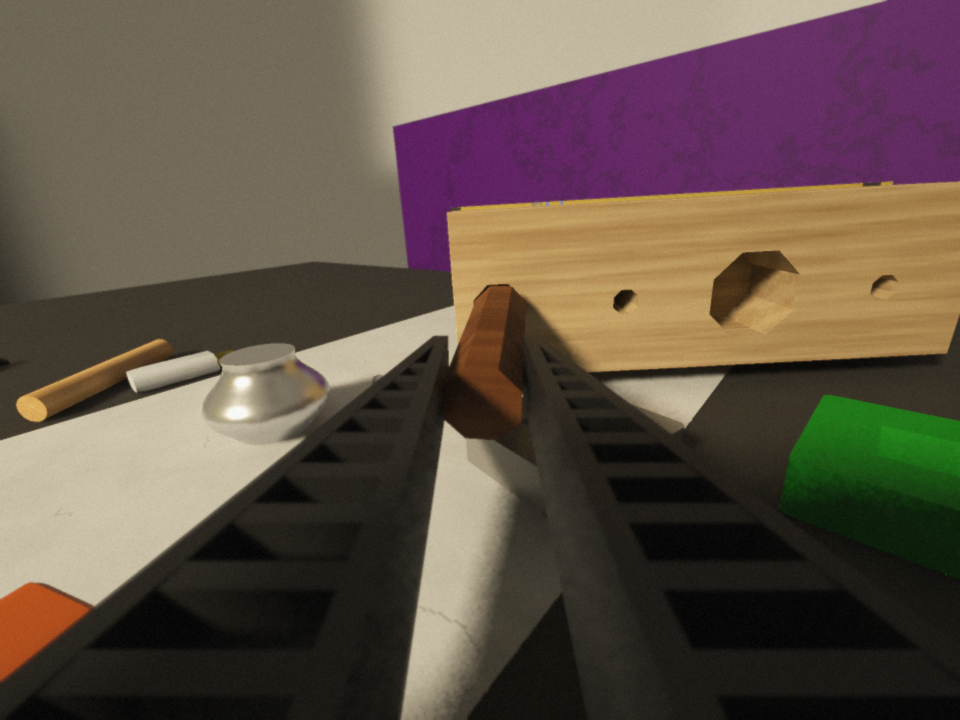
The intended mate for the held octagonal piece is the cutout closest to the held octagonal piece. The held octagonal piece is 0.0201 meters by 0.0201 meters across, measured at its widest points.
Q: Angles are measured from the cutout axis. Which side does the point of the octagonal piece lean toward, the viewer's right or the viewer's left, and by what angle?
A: The viewer's right, 6°

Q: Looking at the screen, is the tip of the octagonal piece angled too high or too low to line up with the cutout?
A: Too high

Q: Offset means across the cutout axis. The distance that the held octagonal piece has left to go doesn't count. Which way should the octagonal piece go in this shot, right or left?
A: It should go left.

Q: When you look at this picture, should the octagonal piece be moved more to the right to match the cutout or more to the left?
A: left
